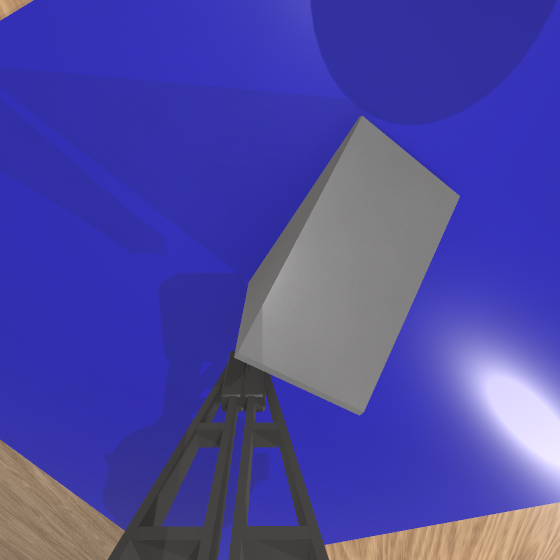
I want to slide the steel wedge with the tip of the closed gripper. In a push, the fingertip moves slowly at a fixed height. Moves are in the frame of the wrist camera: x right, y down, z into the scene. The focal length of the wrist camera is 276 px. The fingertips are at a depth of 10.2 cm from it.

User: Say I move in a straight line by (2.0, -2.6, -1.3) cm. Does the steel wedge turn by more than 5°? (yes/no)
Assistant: yes
